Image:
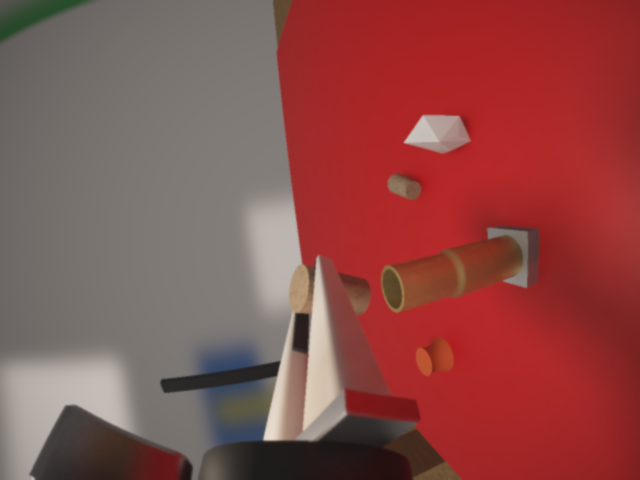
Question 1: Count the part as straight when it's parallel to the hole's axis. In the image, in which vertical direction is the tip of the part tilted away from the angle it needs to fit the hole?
Down
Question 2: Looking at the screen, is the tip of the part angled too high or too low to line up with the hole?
Too low
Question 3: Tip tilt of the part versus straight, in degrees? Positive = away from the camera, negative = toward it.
+17°
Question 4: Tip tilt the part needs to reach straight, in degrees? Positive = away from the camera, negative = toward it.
-17°
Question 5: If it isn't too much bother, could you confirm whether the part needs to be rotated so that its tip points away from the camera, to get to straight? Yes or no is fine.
No
